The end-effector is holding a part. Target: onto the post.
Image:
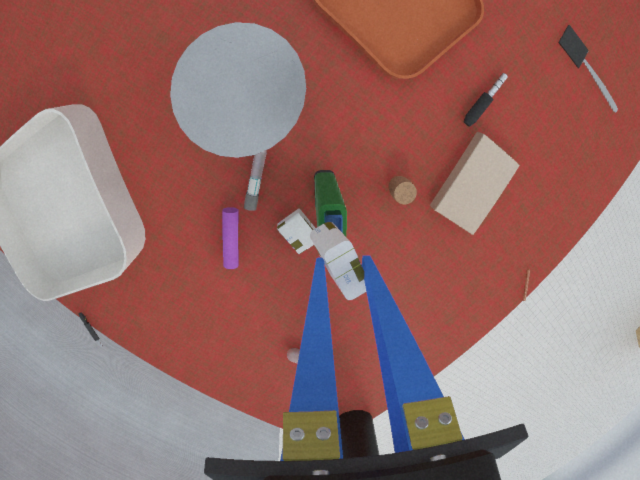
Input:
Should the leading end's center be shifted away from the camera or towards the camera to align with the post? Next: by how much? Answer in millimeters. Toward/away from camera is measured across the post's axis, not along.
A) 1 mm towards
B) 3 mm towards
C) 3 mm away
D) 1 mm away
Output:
C

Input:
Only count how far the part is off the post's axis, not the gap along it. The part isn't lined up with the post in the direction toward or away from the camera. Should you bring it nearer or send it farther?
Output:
Farther

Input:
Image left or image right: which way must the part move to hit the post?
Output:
Image right

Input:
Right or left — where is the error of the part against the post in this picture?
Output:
Left

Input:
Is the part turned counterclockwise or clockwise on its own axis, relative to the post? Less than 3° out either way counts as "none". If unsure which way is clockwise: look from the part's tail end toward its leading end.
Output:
counterclockwise

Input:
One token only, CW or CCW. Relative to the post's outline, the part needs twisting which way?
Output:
CW

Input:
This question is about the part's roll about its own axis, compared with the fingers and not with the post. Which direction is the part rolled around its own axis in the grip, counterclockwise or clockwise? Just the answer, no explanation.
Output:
counterclockwise

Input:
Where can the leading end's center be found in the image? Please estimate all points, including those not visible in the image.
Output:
x=331, y=250

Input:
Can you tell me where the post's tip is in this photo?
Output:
x=334, y=237

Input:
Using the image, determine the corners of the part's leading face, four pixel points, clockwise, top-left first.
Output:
x=307, y=232, x=331, y=219, x=353, y=265, x=332, y=278

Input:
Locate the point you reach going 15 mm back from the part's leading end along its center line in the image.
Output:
x=341, y=262

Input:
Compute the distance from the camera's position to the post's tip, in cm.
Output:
20.2 cm

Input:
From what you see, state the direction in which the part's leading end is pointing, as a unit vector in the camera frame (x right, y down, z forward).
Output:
[-0.30, -0.41, 0.86]

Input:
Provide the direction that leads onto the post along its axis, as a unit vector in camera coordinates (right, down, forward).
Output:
[-0.04, -0.43, 0.90]

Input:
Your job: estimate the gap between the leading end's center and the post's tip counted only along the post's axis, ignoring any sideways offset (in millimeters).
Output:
21

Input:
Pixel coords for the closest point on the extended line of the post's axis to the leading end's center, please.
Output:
x=337, y=253

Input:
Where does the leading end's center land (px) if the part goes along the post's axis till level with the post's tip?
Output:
x=329, y=234
